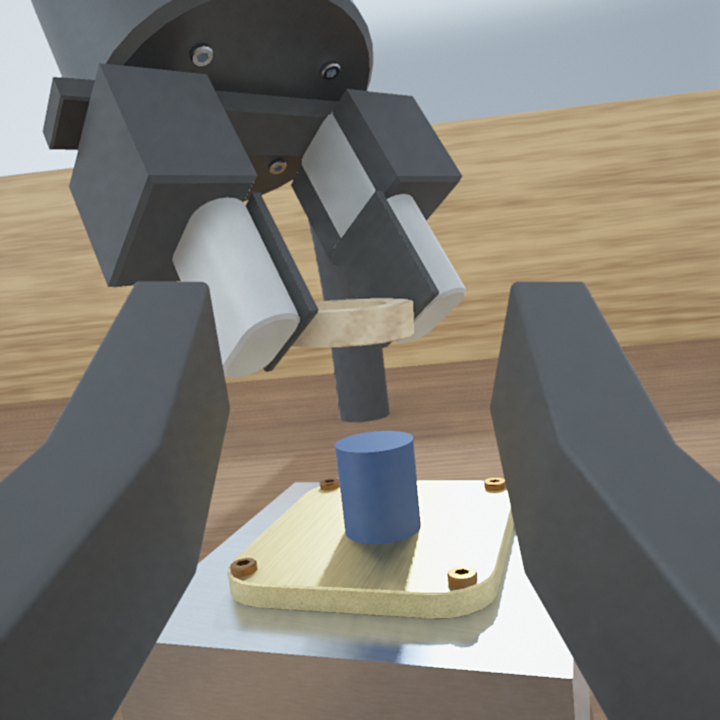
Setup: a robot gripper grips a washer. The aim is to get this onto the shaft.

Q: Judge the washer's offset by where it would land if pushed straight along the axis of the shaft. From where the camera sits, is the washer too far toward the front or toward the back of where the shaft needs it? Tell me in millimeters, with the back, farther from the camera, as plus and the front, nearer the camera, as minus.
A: -1.8 mm

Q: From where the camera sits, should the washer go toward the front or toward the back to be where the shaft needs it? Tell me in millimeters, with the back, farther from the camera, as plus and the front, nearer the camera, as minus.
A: +1.8 mm

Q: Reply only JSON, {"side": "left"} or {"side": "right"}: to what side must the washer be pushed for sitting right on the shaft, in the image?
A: {"side": "right"}

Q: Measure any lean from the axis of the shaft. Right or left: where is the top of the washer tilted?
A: right

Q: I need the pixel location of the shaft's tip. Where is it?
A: (374, 441)

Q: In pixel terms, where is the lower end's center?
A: (343, 336)

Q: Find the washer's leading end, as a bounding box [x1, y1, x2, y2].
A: [272, 327, 413, 347]

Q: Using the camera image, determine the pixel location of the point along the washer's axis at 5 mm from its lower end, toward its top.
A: (342, 314)

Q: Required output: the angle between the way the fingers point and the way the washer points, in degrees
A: 36

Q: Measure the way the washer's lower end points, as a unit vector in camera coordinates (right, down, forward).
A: [0.06, 0.99, 0.16]

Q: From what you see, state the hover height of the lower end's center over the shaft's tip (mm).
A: 24.5

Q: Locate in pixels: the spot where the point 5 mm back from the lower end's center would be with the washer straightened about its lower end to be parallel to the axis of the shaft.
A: (341, 314)

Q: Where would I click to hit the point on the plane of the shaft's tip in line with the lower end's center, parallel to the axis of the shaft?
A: (355, 445)
